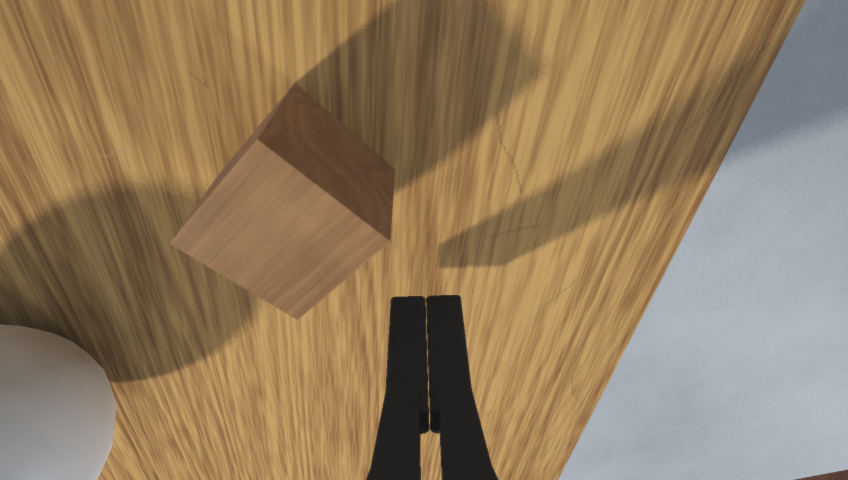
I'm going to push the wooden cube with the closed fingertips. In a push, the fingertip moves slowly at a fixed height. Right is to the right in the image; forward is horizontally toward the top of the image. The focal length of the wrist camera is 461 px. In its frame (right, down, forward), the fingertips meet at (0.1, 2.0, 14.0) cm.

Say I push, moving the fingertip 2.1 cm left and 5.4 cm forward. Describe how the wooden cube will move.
It slides, and turns counterclockwise by about 50° (seen from above).
